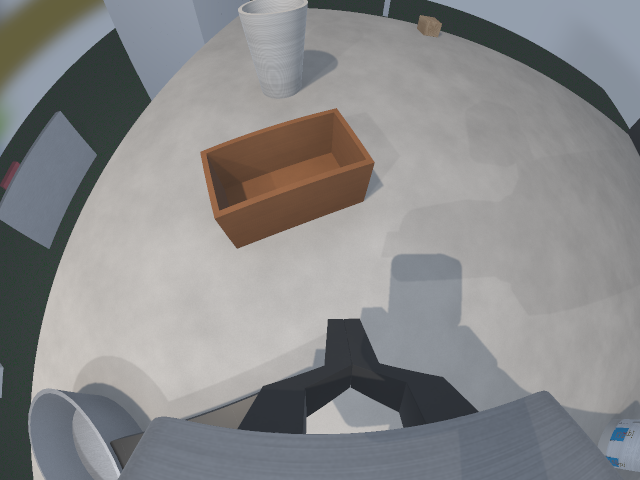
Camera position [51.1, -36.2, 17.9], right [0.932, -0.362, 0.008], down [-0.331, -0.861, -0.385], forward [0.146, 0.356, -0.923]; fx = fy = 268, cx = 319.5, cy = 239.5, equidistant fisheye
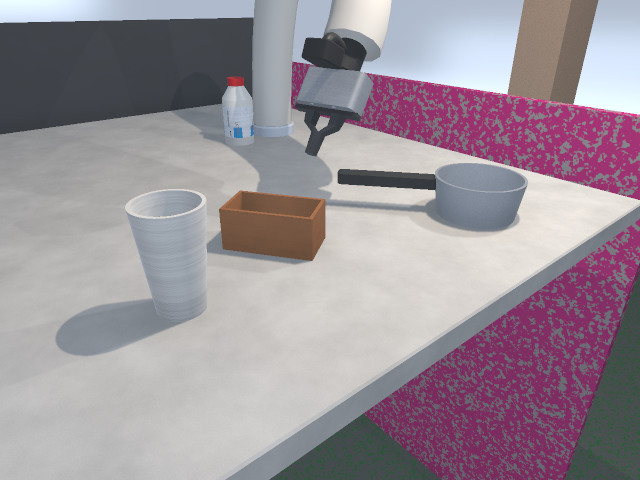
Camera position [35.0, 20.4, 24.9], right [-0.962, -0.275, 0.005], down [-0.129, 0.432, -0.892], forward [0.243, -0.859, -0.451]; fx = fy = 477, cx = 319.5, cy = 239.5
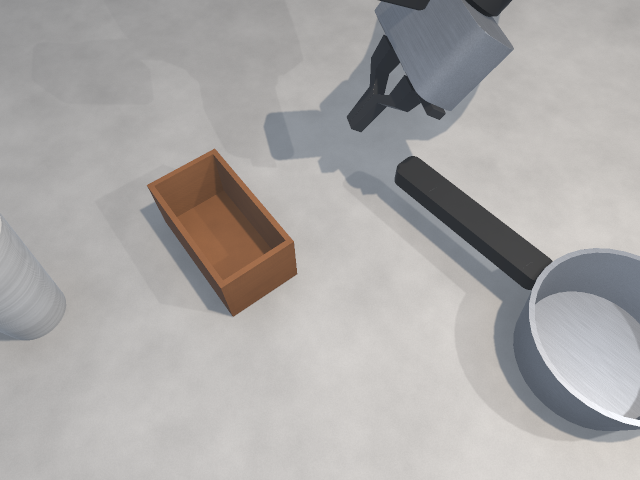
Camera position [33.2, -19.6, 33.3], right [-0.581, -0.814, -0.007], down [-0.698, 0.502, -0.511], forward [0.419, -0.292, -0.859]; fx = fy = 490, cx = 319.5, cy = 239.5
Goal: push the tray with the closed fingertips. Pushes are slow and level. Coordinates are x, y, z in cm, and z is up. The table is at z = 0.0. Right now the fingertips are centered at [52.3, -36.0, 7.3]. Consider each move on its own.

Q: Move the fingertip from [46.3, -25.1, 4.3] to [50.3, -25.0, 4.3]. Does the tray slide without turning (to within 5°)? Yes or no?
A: Yes

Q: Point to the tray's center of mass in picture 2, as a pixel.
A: [274, 227]

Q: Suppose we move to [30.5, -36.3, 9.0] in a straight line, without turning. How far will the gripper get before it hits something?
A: All the way

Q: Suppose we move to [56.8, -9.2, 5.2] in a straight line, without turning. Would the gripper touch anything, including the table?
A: Yes.

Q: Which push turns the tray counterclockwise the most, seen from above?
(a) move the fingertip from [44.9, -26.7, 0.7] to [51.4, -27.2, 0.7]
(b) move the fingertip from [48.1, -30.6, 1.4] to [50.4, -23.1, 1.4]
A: (a)
